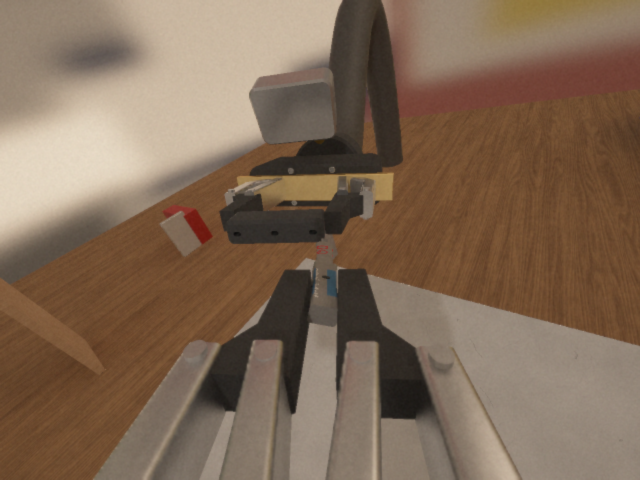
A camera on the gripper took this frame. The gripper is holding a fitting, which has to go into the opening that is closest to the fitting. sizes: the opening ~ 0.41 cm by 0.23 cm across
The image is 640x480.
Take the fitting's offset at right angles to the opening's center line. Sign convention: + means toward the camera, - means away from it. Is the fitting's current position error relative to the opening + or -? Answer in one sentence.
The error is +.
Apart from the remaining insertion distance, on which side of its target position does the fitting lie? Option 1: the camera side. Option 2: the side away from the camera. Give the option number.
1
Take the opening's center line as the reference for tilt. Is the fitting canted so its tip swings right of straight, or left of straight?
Left
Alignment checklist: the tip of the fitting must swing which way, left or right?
right
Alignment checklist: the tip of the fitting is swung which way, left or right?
left
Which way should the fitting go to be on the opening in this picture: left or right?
left
